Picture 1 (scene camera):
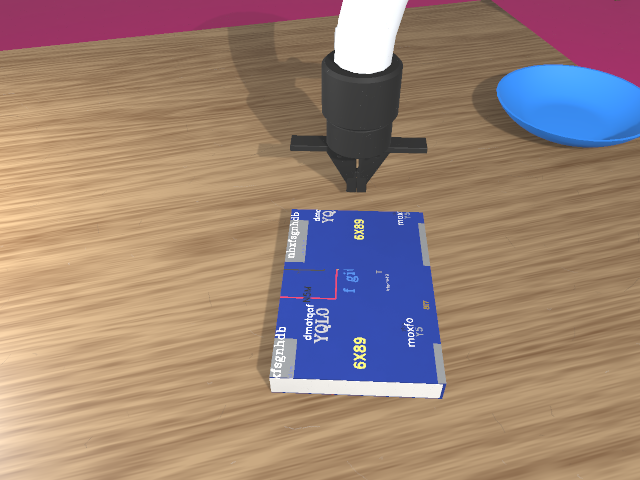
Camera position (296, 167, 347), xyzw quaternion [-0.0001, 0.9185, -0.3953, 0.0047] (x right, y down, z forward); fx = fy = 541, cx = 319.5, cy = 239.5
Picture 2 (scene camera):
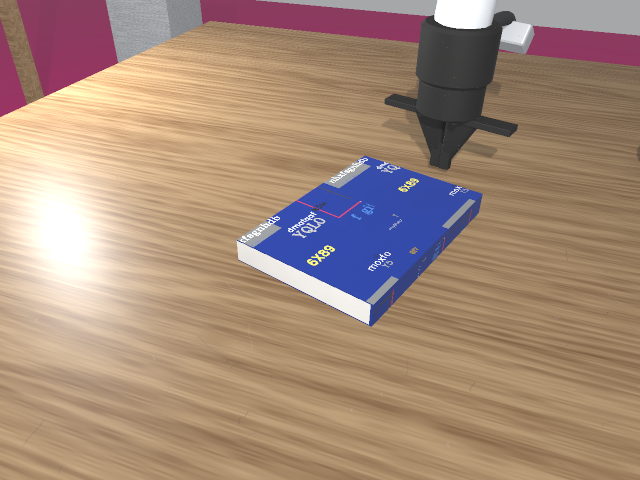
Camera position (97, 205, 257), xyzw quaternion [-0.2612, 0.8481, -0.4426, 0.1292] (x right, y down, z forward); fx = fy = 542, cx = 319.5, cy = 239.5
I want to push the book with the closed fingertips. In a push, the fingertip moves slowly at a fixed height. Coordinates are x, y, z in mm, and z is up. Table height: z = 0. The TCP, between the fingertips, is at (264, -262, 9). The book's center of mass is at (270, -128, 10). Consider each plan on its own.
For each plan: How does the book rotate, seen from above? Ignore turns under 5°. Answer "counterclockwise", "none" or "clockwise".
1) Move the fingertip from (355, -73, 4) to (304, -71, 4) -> counterclockwise
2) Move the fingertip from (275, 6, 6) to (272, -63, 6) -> none
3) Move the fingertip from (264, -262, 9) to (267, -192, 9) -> none
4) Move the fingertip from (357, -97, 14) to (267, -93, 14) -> counterclockwise
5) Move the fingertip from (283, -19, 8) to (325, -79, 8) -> clockwise
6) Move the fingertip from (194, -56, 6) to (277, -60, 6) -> clockwise
